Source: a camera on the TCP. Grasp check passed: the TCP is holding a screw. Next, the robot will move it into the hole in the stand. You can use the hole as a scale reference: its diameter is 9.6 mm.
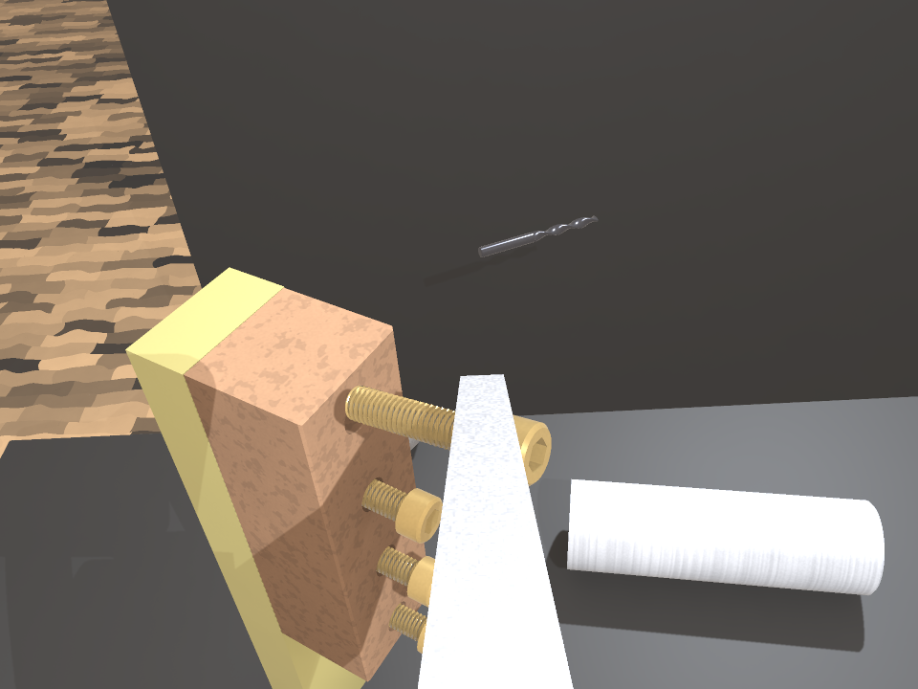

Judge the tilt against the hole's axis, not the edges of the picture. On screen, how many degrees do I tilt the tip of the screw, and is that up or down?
5°, up
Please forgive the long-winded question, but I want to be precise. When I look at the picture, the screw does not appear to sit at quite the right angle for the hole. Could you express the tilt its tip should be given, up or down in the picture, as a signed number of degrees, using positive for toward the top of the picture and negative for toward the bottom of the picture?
+5°
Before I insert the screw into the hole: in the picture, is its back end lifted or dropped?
Lifted
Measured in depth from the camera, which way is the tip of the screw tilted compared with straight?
Away from the camera
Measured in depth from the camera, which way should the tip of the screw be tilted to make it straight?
Toward the camera
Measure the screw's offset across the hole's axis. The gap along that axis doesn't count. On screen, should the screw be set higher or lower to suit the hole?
lower
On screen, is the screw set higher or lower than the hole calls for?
higher
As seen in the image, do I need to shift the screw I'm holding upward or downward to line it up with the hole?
downward
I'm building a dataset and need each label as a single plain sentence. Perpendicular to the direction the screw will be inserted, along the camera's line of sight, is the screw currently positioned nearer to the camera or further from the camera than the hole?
It is positioned nearer to the camera.
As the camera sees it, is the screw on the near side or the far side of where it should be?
the near side
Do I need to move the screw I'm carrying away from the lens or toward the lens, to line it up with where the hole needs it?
I need to move it away from the lens.
